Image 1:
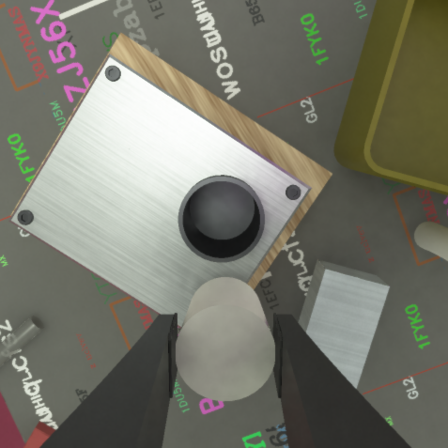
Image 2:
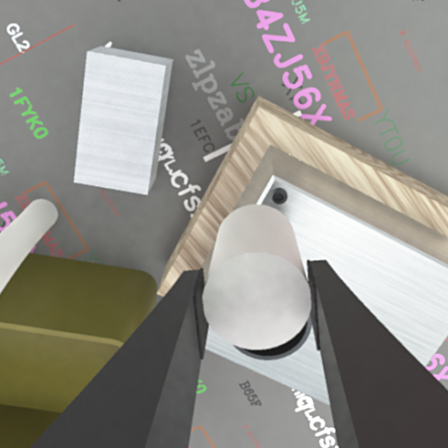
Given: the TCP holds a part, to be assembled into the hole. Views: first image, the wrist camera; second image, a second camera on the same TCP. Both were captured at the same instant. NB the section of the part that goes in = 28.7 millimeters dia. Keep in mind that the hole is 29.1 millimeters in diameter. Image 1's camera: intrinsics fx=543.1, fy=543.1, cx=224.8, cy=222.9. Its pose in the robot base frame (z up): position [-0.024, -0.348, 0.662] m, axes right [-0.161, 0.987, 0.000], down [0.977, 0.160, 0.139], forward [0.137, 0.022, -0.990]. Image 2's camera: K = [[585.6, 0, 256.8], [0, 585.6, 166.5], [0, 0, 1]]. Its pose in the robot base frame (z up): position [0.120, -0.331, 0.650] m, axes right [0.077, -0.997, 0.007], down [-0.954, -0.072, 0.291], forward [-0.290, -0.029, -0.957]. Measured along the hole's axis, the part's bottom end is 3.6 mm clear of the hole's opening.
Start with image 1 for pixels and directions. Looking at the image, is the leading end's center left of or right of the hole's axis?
right
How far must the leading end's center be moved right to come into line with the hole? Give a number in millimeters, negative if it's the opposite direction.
-1.4
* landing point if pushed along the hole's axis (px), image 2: (256, 236)
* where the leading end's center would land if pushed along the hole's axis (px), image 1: (225, 309)
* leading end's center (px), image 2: (256, 241)
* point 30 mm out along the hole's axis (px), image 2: (270, 373)
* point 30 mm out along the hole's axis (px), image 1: (220, 232)
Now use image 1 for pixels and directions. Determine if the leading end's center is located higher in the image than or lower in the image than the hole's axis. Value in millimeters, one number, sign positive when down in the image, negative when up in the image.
34.5
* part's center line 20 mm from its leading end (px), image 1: (225, 330)
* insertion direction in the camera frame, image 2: [-0.01, -0.29, 0.96]
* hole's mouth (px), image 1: (221, 220)
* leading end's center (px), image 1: (225, 312)
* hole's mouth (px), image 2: (268, 322)
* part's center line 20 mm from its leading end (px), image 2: (256, 267)
